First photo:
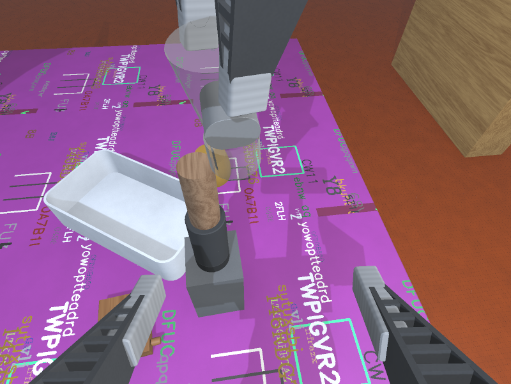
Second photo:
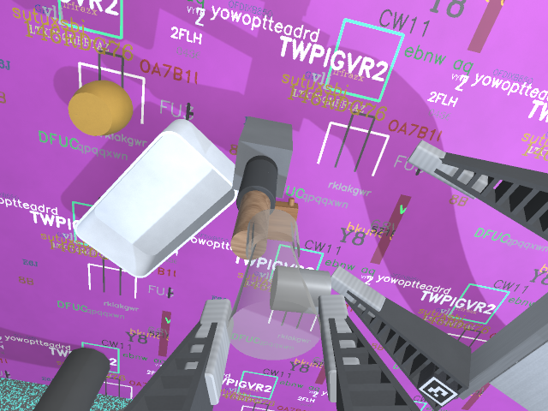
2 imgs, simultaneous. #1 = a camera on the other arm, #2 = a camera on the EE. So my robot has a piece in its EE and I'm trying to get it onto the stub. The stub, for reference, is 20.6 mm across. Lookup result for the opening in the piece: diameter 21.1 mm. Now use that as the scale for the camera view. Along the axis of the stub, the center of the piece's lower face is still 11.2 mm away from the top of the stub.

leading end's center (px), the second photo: (272, 229)
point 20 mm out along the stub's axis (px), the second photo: (244, 268)
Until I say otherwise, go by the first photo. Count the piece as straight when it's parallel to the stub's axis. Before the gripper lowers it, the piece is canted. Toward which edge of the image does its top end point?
Left
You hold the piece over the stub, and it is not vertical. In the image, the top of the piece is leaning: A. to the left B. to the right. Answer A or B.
A
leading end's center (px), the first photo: (235, 160)
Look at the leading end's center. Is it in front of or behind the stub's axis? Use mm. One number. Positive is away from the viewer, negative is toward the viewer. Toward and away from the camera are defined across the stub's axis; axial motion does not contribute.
-10.5
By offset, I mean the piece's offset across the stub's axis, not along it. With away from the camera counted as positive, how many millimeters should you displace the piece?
10.5 mm
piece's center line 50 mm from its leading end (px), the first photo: (221, 72)
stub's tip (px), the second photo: (248, 245)
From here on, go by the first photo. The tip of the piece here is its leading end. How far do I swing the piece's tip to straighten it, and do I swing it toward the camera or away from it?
4°, toward the camera
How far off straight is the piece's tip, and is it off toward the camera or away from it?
4°, away from the camera
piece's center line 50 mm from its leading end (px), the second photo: (273, 306)
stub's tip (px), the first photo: (195, 165)
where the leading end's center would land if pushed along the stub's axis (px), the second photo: (273, 218)
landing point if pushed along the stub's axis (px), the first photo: (235, 175)
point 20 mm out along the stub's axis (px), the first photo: (189, 137)
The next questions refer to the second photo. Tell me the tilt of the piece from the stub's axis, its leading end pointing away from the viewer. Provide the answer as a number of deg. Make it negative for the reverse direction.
-5
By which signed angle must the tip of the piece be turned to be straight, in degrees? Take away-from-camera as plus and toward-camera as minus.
+5°
